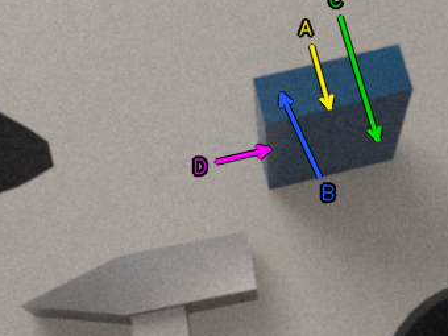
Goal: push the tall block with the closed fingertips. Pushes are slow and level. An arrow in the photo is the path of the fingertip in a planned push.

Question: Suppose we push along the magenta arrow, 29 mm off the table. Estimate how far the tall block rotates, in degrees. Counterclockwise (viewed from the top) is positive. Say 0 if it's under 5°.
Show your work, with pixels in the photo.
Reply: The push goes from (217, 161) to (268, 149).
In the photo, it goes mostly right.
The center of mass is at (329, 122). Projected to the push's height, it's at (327, 134).
The push's line passes through the center of mass.
Pushing right, through the center of mass, slides it with almost no turn.
Answer: 0
